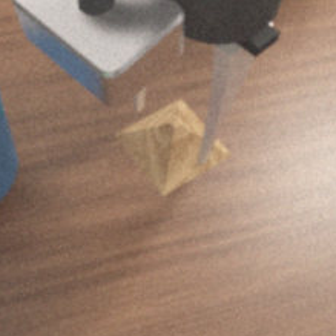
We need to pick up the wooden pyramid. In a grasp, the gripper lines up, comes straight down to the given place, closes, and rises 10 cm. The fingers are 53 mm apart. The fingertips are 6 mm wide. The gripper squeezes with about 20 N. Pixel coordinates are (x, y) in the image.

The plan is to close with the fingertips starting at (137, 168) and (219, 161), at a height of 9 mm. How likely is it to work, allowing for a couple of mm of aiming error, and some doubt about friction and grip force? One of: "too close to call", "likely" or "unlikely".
unlikely
